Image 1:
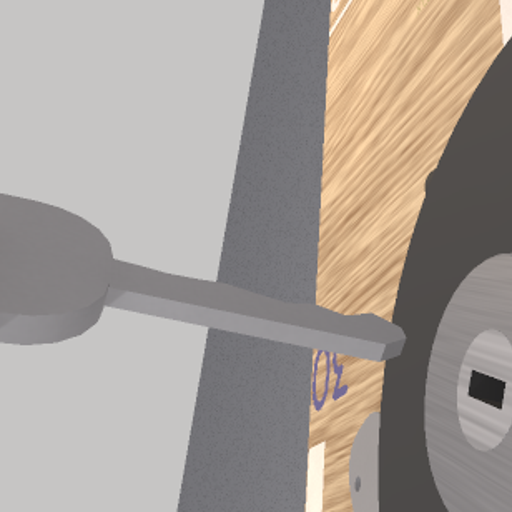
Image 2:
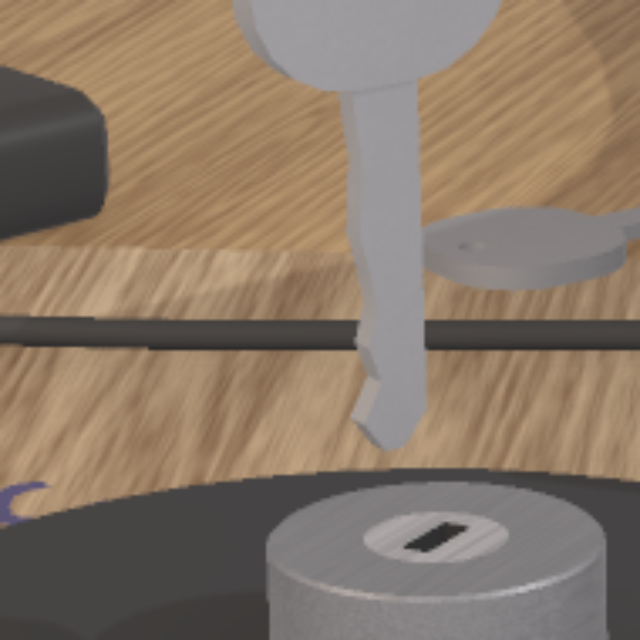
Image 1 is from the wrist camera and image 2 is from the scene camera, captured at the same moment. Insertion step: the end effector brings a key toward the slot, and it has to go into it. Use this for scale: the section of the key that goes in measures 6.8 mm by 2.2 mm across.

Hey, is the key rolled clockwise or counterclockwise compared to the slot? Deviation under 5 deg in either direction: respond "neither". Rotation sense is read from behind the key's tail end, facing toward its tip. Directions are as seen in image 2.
clockwise
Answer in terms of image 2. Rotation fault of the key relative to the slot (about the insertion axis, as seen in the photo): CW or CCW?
CW
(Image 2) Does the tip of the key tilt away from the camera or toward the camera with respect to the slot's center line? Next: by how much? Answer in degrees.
away, 1.3 deg
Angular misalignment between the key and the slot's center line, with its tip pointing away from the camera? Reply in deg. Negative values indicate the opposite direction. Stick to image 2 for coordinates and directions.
1.3
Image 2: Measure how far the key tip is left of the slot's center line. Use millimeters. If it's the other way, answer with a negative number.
4.0
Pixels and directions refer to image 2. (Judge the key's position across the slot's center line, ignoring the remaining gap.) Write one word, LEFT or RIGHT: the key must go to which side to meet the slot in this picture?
RIGHT
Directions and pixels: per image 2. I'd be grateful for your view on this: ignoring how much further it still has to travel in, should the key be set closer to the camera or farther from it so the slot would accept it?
farther
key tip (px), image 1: [400, 341]
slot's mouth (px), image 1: [486, 389]
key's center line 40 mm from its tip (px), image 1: [49, 268]
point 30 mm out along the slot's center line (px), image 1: [221, 331]
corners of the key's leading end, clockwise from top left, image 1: [401, 327], [406, 337], [400, 355], [395, 344]
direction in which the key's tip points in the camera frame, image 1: [0.97, 0.21, 0.07]
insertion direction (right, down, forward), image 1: [0.97, 0.23, 0.09]
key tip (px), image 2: [388, 445]
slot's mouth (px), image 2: [436, 537]
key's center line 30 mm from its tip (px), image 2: [377, 119]
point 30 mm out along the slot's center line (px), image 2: [426, 215]
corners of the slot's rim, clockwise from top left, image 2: [400, 547], [444, 522], [472, 527], [428, 553]
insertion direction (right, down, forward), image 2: [-0.02, 0.93, 0.37]
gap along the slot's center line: 9.2 mm
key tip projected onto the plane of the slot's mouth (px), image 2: [391, 542]
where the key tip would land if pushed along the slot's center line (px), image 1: [477, 358]
